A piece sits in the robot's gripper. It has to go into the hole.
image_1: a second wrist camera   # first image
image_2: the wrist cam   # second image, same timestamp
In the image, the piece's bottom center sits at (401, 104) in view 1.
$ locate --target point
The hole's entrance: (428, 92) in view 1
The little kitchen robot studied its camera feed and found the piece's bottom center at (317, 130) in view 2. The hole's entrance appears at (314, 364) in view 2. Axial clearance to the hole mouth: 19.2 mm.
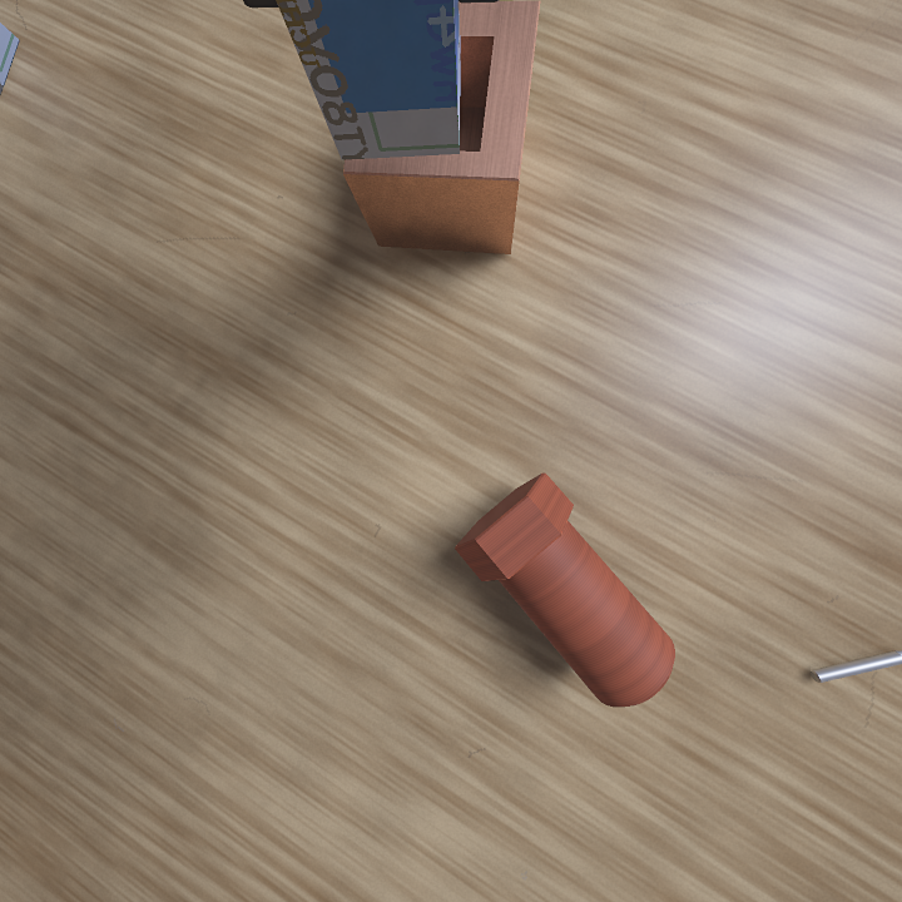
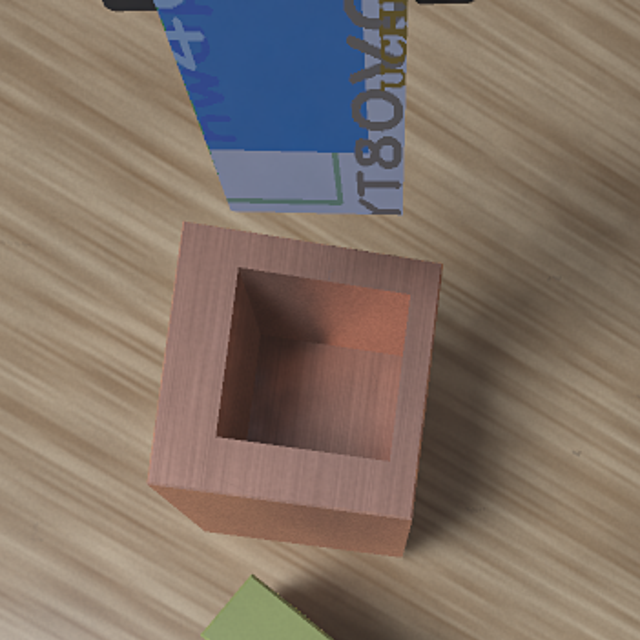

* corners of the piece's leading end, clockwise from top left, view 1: (348, 56), (458, 48), (457, 154), (344, 159)
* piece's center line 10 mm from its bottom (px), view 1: (390, 46)
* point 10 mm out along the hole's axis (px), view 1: (421, 48)
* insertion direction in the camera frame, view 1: [0.10, 0.04, 0.99]
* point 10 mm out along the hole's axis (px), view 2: (307, 328)
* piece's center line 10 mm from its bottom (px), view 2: (306, 49)
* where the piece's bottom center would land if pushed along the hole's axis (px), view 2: (329, 240)
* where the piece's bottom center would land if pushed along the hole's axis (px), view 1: (418, 177)

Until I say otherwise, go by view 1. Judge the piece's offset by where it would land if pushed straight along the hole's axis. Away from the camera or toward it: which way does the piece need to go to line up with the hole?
away

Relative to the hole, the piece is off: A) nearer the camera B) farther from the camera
A

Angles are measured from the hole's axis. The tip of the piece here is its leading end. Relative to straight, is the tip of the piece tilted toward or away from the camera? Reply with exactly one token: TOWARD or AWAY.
TOWARD

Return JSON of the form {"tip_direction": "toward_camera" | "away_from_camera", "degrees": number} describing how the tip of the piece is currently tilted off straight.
{"tip_direction": "toward_camera", "degrees": 1.8}

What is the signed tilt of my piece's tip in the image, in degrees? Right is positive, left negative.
-2.4°

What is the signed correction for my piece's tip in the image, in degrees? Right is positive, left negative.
2.4°

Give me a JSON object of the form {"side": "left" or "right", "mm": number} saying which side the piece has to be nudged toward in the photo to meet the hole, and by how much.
{"side": "right", "mm": 6.5}

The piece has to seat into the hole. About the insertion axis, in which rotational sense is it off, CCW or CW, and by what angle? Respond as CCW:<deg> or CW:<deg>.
CCW:6.7

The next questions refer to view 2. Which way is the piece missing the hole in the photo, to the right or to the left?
It's missing it to the right.

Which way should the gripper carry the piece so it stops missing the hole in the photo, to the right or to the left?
It should carry it to the left.
